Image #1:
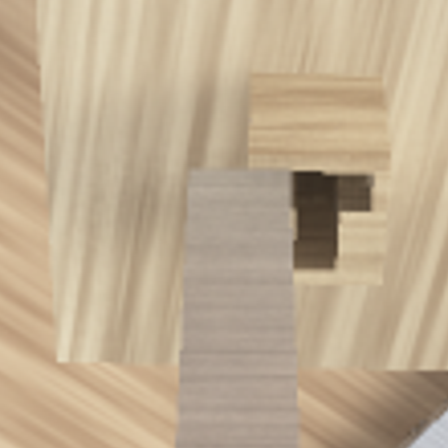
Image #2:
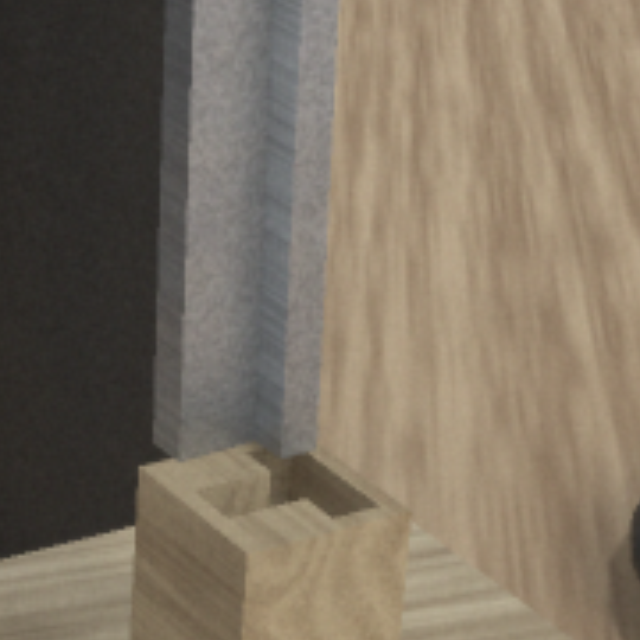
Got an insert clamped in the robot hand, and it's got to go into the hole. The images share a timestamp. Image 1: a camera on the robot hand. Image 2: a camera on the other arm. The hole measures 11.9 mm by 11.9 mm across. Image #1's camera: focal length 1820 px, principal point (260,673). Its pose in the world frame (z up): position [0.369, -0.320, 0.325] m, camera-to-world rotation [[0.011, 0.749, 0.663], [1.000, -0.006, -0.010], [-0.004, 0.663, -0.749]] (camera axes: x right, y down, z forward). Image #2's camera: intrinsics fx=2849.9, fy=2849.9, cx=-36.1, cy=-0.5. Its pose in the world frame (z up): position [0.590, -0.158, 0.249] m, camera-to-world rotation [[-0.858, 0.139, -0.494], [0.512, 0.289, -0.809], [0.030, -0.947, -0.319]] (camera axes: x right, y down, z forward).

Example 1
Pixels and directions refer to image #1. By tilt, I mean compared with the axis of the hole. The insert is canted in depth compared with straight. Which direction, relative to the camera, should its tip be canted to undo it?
Away from the camera
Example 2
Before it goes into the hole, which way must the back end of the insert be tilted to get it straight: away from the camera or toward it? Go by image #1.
The back end must be tilted 2° toward the camera.
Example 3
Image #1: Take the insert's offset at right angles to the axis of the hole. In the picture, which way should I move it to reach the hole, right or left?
right
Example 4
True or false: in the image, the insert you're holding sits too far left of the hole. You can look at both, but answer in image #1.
True
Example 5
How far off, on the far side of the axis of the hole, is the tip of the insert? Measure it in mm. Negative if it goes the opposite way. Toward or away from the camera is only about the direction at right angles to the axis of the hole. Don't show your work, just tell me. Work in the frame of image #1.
-1.2
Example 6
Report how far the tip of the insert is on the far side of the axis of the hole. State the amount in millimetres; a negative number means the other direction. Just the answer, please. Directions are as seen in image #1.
-1.2
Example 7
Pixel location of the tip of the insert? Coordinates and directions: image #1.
(239,214)
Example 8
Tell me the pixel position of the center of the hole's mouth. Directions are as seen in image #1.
(317,222)
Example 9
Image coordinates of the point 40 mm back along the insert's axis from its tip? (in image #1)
(237,432)
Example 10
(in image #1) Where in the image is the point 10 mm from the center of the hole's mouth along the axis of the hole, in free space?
(318,267)
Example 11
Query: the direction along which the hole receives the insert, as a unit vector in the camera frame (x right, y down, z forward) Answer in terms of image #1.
[0.00, -0.66, 0.75]
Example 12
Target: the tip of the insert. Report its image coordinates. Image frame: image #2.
(222,436)
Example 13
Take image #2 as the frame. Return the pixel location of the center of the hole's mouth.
(273,488)
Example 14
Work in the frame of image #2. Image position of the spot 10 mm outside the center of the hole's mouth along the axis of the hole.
(282,373)
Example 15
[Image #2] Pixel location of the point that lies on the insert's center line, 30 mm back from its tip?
(235,92)
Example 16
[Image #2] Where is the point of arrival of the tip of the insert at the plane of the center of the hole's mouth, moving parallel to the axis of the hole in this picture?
(222,440)
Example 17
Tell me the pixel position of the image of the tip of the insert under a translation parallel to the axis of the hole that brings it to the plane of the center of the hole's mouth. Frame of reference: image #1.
(239,213)
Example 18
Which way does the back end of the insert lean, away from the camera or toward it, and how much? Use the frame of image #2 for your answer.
Toward the camera, 2 degrees.
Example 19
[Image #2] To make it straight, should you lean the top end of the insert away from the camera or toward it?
away
